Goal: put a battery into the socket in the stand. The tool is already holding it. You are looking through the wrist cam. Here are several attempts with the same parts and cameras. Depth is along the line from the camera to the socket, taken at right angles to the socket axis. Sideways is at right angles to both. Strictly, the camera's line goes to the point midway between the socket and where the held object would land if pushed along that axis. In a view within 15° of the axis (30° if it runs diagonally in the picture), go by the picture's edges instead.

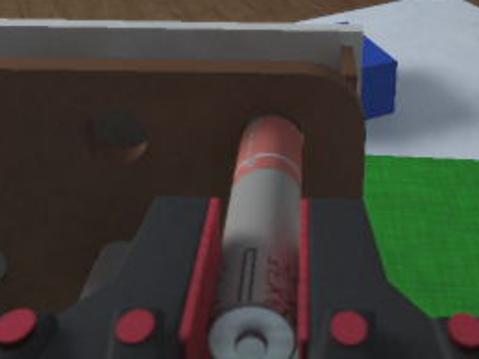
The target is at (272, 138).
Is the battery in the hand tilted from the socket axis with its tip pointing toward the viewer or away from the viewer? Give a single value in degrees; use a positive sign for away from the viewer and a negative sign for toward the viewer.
0.0

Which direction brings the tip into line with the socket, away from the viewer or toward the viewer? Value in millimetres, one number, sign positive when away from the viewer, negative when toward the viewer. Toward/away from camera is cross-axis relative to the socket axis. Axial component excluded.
0.0

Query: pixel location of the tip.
(271, 141)

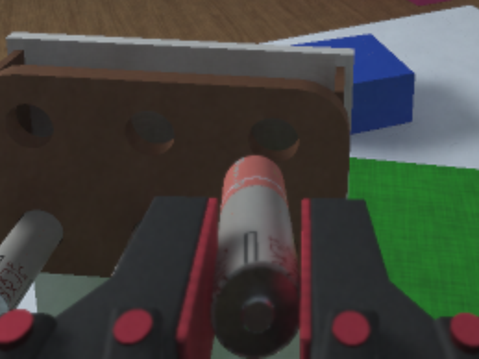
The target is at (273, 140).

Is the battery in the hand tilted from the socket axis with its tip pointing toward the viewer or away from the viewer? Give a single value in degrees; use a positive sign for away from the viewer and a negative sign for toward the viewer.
19.5

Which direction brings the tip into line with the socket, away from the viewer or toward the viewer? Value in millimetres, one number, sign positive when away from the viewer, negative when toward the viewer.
9.3

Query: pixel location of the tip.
(253, 185)

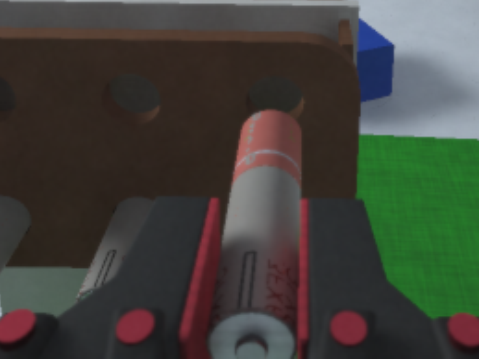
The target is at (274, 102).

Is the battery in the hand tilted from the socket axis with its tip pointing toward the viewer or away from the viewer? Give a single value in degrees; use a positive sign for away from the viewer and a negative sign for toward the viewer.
-2.1

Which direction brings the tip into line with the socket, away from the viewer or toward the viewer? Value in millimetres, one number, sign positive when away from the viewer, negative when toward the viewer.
0.3

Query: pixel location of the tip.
(271, 135)

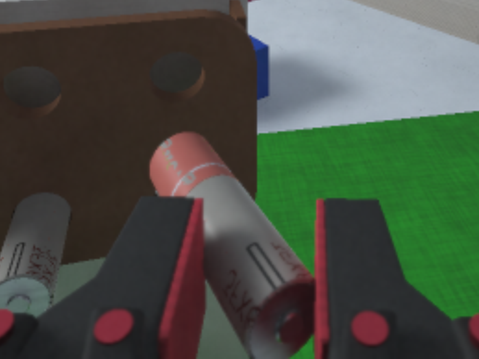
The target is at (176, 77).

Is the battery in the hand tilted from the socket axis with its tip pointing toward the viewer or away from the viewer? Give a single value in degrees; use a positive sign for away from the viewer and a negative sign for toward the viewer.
1.2

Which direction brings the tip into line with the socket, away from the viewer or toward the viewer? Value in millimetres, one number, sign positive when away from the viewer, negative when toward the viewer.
-5.2

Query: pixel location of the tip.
(180, 161)

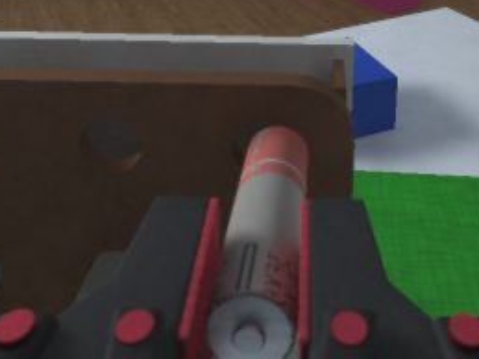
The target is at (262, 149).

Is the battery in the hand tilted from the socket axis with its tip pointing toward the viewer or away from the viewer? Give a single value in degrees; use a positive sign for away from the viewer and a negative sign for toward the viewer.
3.3

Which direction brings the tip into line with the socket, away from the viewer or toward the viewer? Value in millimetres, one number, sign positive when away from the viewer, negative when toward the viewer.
1.8

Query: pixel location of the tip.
(278, 153)

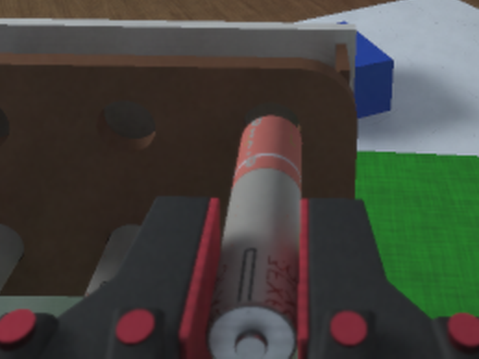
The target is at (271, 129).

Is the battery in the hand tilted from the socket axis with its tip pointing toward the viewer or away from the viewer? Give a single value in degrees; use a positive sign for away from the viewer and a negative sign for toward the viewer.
0.0

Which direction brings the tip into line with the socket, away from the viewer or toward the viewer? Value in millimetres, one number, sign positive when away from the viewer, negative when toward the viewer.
4.3

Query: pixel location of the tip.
(271, 141)

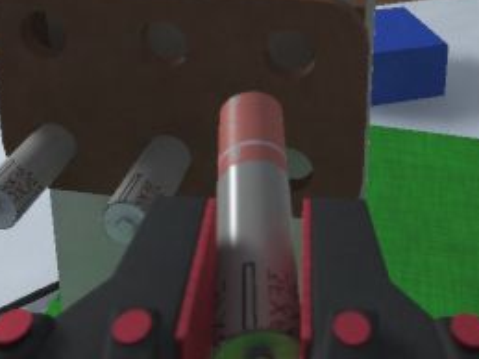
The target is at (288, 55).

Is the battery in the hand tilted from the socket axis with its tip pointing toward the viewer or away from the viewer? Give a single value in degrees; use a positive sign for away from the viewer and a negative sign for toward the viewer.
-8.0

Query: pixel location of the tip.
(251, 113)

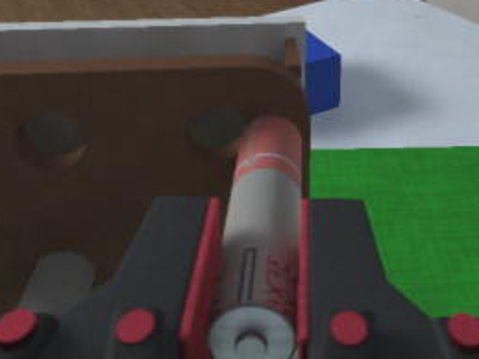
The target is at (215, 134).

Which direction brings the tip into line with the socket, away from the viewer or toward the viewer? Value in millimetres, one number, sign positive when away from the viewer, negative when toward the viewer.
-2.0

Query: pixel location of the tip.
(271, 141)
